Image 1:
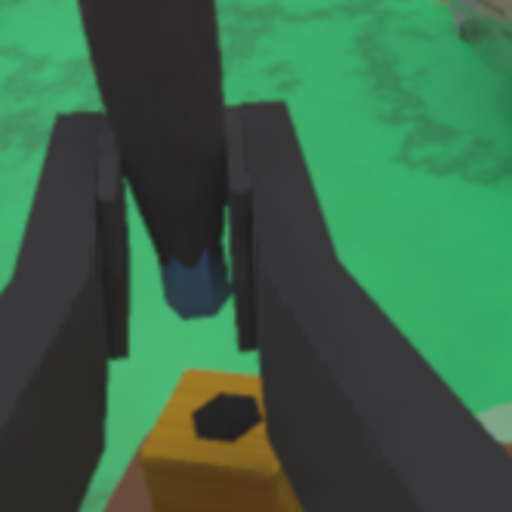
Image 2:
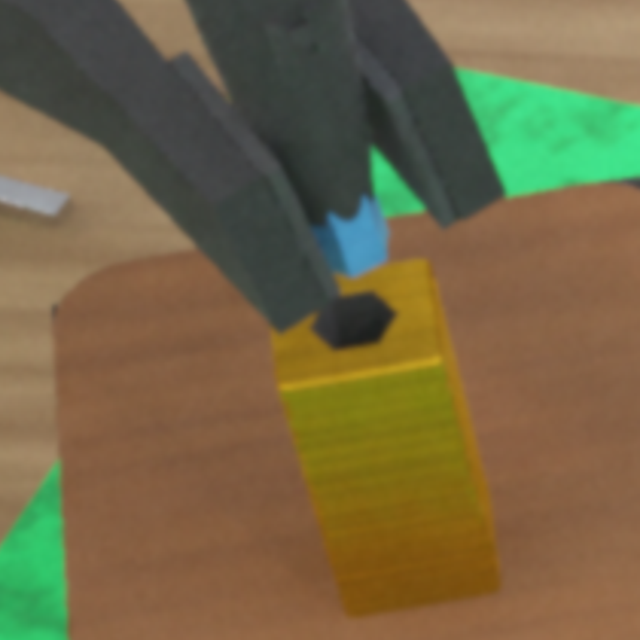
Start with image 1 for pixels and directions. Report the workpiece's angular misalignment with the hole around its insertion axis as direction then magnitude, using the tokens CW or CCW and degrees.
CCW 23

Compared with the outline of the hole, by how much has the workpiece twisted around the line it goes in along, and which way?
Anticlockwise, 23°.

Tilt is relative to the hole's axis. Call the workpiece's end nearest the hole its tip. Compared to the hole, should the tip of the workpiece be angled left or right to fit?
Right.

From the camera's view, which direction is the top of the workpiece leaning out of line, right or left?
Right

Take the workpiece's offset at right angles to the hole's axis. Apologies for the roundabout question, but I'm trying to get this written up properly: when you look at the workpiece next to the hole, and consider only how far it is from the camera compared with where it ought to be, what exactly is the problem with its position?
It's too far from the camera

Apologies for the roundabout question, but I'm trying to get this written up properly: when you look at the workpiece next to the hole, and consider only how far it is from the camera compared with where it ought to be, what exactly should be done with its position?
Move it closer to the camera

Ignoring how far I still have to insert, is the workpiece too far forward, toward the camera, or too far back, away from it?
It's too far back.
